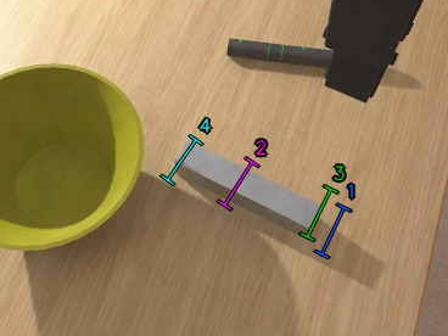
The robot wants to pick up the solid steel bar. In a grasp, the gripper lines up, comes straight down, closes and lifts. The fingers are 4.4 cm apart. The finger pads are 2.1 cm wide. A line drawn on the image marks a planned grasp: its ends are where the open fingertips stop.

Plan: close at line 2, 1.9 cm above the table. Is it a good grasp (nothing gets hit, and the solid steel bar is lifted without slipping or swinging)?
Yes.
